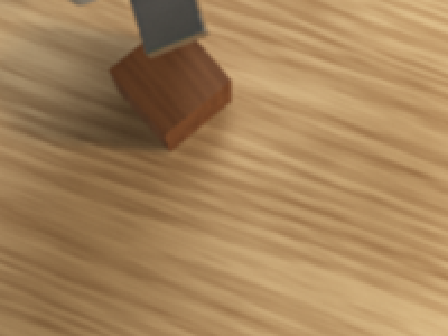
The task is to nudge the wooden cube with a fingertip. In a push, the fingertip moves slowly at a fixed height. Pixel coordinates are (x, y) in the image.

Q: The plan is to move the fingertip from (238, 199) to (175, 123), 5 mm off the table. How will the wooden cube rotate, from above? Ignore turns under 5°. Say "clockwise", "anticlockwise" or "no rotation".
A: clockwise

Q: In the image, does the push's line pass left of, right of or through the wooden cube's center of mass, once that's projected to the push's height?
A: Left of it

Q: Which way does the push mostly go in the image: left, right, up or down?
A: up
